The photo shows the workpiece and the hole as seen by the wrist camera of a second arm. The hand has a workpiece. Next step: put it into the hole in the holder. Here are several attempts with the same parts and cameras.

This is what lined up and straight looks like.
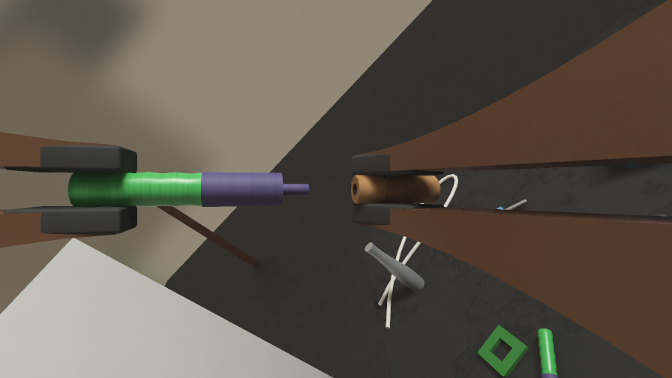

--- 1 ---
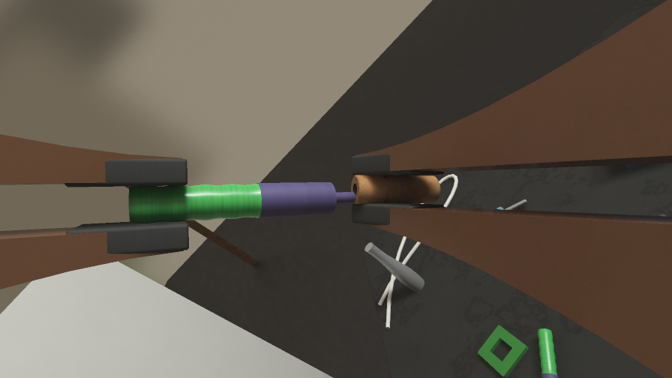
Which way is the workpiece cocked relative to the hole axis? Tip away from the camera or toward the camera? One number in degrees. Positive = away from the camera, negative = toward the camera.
10

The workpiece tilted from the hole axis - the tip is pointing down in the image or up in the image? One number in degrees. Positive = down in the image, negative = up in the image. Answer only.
-1

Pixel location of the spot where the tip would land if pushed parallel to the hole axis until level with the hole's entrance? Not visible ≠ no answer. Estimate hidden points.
[354, 197]

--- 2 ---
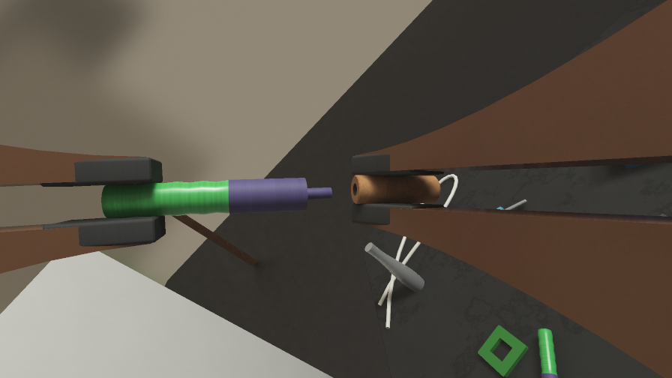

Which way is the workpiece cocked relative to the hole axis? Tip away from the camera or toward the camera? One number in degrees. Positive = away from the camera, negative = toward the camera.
-1

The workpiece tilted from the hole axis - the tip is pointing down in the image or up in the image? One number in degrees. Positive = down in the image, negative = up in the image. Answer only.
-2

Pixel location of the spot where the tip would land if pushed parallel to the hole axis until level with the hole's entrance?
[354, 193]

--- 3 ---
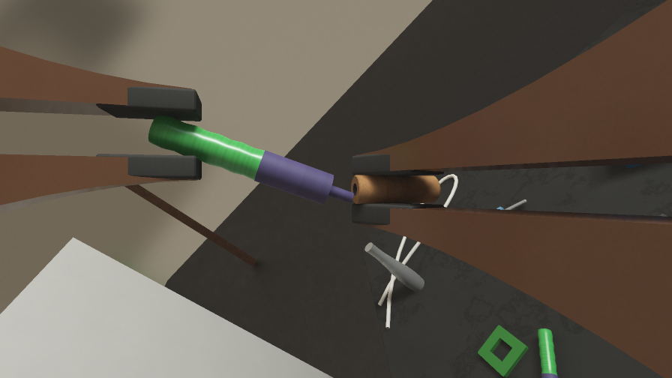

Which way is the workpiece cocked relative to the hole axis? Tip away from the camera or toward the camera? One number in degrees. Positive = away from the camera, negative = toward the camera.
-4

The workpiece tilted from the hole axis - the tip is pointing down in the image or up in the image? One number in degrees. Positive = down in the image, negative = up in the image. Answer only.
19

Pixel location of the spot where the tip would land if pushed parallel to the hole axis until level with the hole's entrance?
[353, 198]

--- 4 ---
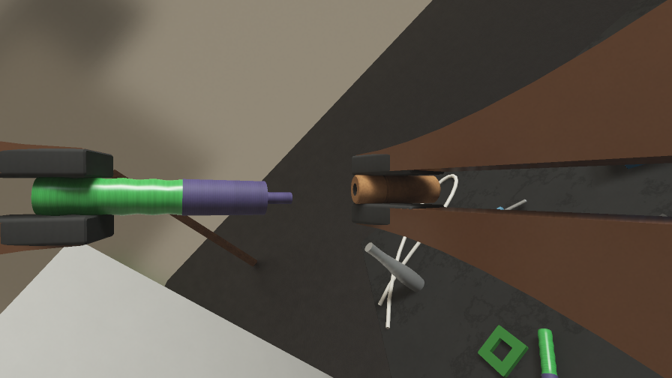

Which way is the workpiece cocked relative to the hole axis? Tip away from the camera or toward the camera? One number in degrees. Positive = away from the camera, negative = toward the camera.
8

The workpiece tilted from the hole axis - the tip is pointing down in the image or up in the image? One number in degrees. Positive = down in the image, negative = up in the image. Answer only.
1

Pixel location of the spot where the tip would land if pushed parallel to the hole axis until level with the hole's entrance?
[354, 197]

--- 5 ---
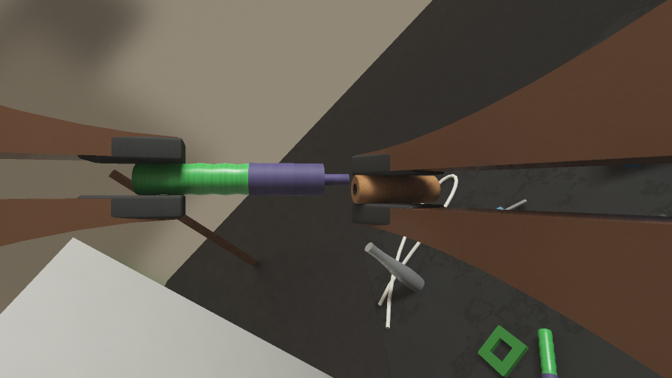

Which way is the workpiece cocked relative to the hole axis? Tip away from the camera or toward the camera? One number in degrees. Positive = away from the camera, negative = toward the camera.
-6

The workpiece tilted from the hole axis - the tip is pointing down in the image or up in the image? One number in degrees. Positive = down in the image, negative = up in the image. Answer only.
0

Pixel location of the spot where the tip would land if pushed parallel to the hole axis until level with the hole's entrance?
[354, 179]

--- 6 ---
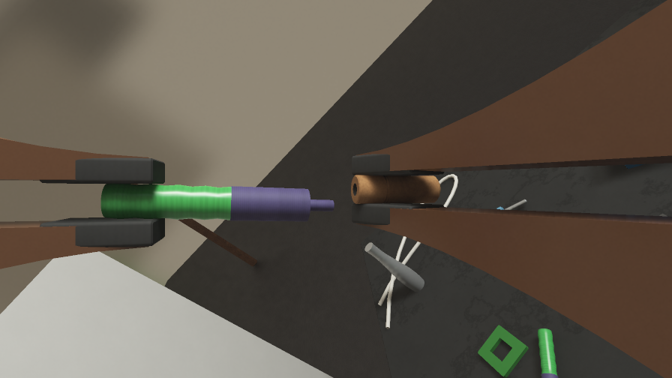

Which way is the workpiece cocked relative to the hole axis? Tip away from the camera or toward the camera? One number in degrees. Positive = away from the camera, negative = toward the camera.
2

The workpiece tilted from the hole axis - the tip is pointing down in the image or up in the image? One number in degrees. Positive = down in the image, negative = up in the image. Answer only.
2

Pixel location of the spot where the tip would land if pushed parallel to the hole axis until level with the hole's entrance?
[355, 205]

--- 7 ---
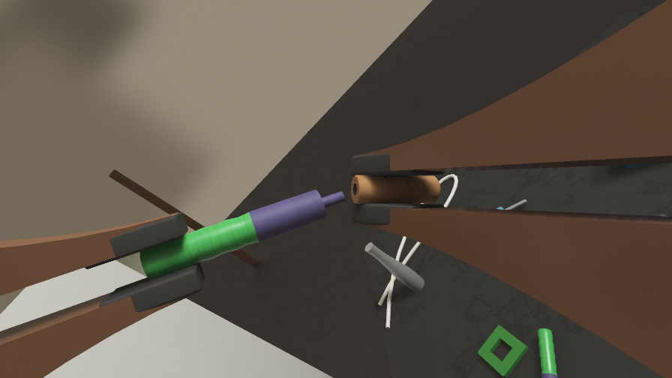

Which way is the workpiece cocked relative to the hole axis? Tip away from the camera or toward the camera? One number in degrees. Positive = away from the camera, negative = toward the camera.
2

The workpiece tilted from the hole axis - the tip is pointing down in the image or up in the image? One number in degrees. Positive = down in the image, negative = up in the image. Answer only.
-18

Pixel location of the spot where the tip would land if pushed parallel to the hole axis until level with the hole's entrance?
[349, 196]
